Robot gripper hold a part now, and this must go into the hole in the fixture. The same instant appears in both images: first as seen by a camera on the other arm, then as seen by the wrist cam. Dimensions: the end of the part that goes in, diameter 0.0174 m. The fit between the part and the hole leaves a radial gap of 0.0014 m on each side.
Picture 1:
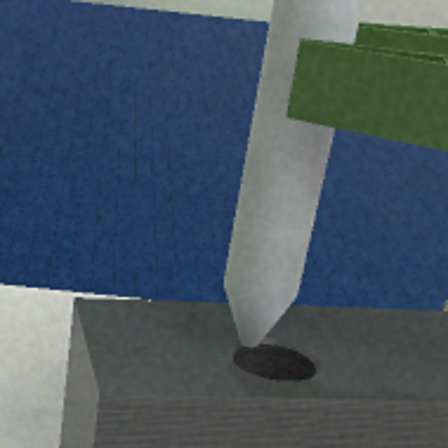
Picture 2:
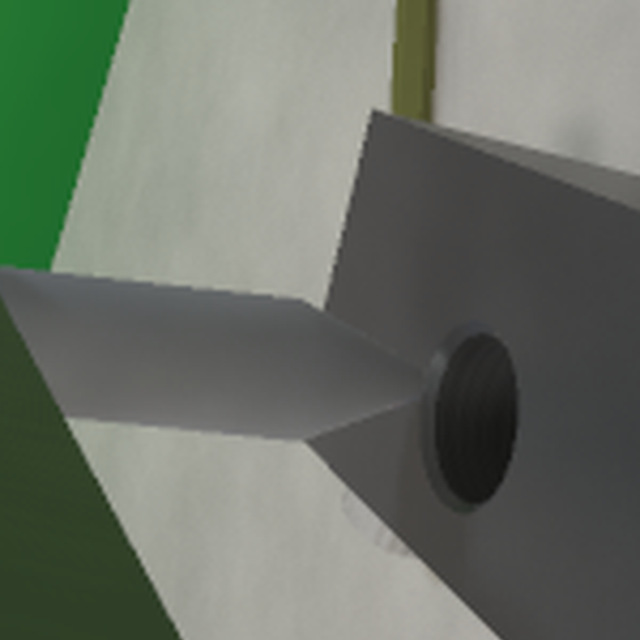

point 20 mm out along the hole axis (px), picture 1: [289, 283]
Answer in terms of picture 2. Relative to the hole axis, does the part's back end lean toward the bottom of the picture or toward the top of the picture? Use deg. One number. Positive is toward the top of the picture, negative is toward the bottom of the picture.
-7
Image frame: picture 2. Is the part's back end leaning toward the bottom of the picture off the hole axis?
yes
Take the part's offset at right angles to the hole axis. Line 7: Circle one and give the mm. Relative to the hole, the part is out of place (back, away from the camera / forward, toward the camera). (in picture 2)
Back, away from the camera, 6.4 mm
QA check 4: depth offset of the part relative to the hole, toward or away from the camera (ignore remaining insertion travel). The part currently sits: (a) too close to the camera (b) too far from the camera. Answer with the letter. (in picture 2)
b
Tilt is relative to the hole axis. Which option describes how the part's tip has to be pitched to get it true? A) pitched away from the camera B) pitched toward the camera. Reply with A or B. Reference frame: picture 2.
A
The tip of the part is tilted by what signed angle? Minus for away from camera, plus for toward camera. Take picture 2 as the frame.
+3°
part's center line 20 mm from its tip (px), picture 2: [263, 365]
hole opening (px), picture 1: [275, 358]
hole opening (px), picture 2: [466, 414]
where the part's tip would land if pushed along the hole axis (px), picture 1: [247, 355]
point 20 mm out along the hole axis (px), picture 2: [314, 379]
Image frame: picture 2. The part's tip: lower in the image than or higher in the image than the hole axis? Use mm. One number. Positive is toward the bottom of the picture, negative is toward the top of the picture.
-2.6
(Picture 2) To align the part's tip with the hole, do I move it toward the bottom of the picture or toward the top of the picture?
down
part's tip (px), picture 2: [416, 381]
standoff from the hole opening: 3.7 mm
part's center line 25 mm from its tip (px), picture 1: [267, 251]
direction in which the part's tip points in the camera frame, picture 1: [-0.08, 0.80, 0.60]
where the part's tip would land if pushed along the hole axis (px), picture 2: [443, 387]
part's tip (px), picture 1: [249, 342]
